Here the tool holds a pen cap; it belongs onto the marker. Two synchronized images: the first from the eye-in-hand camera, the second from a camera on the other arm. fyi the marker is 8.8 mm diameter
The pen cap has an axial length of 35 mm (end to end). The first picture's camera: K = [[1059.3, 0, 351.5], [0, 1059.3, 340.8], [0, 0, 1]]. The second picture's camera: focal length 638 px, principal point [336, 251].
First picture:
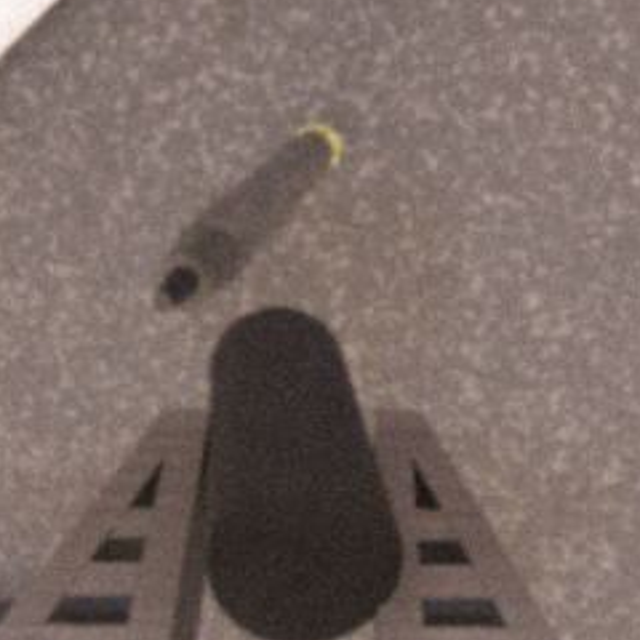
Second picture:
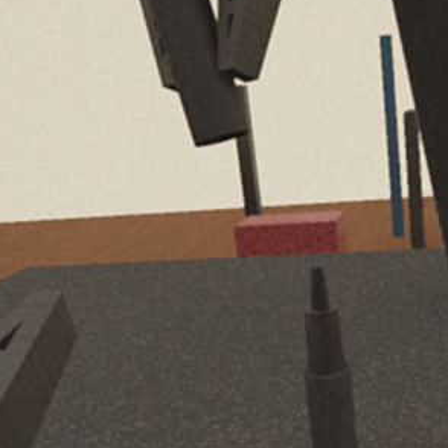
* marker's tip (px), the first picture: [162, 302]
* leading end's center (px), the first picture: [277, 369]
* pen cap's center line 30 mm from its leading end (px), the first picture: [300, 524]
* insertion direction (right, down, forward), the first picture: [0.12, -0.32, 0.94]
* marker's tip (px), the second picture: [316, 266]
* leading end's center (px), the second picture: [222, 139]
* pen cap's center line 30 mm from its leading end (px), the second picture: [181, 6]
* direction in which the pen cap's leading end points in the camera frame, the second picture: [0.28, 0.95, 0.10]
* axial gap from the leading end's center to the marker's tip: 29 mm
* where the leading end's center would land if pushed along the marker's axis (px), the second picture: [239, 264]
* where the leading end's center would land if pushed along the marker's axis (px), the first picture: [320, 287]

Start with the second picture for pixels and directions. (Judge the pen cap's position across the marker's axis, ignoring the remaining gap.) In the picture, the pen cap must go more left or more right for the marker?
More right

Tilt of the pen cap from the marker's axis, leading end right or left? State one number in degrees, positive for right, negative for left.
10

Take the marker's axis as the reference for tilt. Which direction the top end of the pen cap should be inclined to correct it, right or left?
It should be inclined to the right.

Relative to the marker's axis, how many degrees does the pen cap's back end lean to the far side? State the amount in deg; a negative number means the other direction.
9

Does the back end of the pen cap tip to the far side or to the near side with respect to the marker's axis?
far side

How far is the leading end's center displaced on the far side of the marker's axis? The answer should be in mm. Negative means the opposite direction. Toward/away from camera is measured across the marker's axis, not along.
10

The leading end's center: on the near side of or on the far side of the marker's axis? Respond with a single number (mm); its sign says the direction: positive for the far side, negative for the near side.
10
